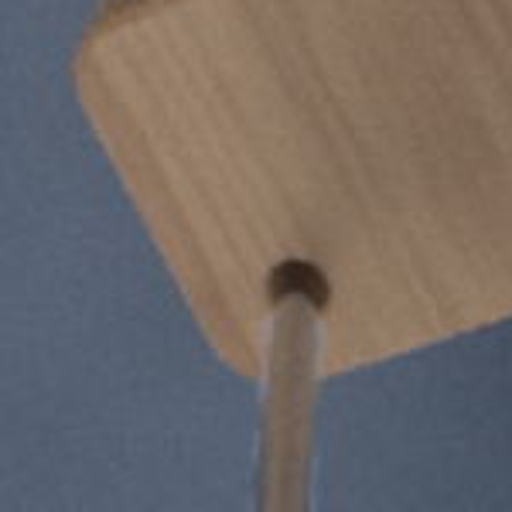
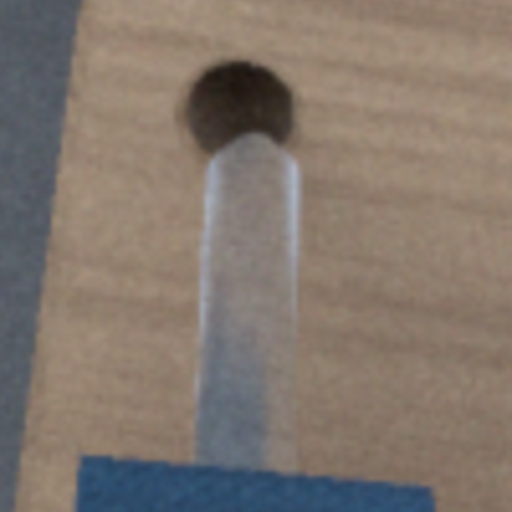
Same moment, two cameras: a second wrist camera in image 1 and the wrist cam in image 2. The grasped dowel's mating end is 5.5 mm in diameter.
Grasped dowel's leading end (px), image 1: (296, 304)
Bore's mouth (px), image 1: (298, 292)
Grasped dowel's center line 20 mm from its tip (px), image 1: (284, 464)
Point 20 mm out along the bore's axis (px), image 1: (264, 465)
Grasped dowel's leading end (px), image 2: (253, 152)
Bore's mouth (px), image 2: (239, 116)
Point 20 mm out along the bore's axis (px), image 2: (223, 244)
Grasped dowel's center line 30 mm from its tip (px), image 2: (244, 434)
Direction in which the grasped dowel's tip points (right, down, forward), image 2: [-0.02, -0.55, 0.83]
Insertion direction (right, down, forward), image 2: [0.00, -0.42, 0.91]
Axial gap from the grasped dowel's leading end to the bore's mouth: 3.1 mm
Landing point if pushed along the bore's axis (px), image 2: (255, 133)
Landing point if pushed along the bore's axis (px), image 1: (301, 280)
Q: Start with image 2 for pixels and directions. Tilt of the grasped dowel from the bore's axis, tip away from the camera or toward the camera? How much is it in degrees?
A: Toward, 8°
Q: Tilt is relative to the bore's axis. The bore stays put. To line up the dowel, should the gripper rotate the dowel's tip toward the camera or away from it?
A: Rotate the tip 8° away from the camera.
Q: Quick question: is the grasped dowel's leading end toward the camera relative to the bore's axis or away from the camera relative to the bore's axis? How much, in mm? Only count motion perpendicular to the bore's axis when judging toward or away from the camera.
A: Away, 1.0 mm
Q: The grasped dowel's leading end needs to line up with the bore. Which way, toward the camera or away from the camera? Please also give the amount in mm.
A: Toward, 1.0 mm
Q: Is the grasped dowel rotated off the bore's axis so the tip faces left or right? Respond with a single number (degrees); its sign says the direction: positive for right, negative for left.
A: -2
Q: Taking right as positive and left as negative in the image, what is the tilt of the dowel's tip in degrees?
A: -2°
